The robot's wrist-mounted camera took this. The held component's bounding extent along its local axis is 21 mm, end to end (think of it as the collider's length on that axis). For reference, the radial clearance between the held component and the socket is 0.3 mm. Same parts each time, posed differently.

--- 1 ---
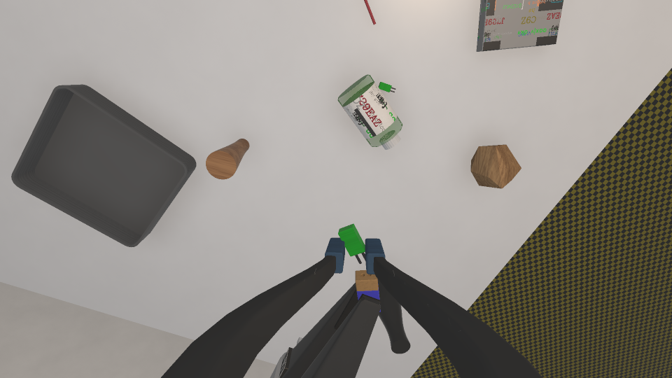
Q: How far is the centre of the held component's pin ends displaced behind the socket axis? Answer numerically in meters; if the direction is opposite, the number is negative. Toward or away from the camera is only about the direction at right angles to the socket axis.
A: -0.0029
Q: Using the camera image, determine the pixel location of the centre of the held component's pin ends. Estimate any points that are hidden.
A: (363, 262)
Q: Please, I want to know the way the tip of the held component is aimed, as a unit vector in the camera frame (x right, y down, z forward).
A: [0.45, 0.85, 0.26]

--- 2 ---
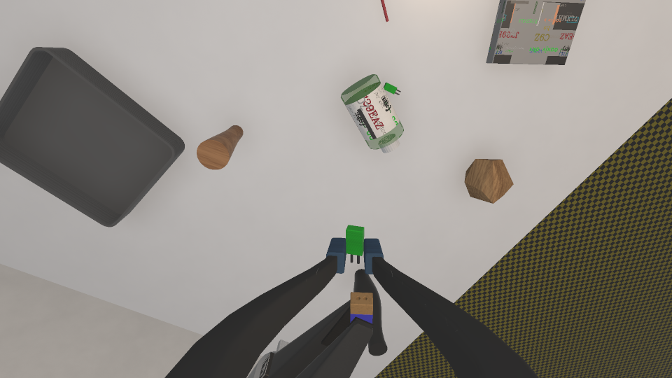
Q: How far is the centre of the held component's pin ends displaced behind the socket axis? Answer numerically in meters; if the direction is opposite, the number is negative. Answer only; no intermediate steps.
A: 0.0076
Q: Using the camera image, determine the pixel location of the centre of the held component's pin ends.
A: (355, 262)
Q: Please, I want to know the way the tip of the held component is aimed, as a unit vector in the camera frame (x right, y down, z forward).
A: [0.03, 0.90, 0.44]
